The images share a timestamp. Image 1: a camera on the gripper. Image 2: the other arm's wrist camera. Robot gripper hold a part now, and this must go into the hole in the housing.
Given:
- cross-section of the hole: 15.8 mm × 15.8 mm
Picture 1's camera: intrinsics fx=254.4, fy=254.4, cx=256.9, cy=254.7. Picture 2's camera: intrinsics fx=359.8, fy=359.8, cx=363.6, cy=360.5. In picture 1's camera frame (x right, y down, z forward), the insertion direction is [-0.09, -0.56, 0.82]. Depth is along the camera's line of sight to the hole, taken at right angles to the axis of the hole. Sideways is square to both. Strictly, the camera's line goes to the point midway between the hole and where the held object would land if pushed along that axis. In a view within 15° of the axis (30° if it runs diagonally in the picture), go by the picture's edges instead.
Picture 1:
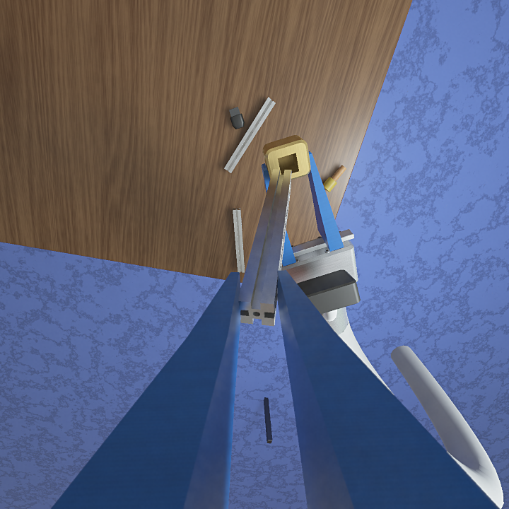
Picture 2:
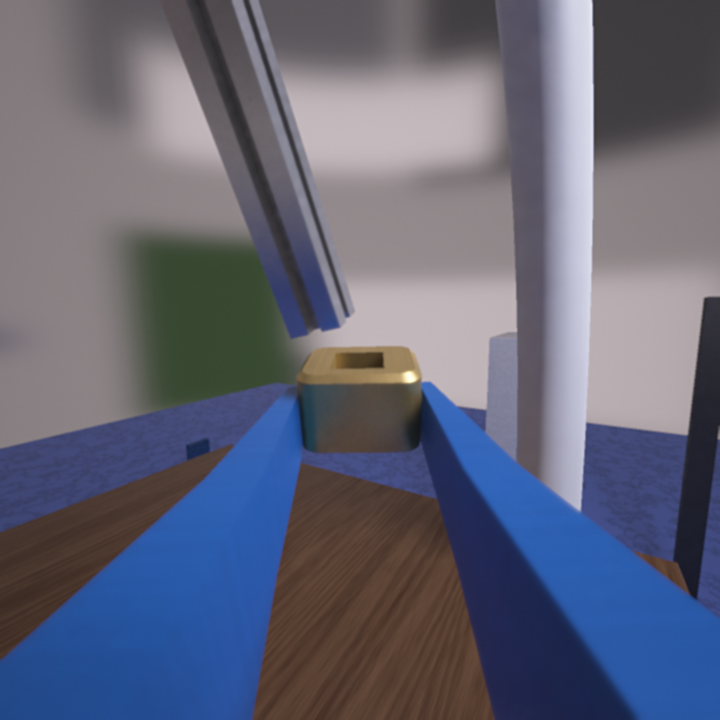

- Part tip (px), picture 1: (282, 178)
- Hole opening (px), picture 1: (288, 165)
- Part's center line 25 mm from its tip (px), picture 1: (279, 192)
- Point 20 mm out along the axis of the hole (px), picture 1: (293, 171)
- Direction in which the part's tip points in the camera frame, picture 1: [0.15, -0.64, 0.75]
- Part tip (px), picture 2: (324, 324)
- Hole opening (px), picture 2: (358, 360)
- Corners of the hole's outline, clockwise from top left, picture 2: (335, 352), (383, 351), (384, 368), (329, 369)
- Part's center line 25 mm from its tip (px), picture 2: (293, 235)
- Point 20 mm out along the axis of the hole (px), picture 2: (355, 294)
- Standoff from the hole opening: 12.5 mm
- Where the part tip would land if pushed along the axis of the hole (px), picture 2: (327, 366)
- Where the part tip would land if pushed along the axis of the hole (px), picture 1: (279, 173)
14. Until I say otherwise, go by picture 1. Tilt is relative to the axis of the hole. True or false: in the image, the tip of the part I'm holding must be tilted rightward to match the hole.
False
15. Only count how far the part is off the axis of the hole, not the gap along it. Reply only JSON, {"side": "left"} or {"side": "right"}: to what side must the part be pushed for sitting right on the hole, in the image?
{"side": "right"}
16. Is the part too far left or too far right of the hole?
left
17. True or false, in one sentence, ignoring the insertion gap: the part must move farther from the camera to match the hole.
False, it must not move farther from the camera.
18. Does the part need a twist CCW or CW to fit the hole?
It needs a 12° twist CCW.
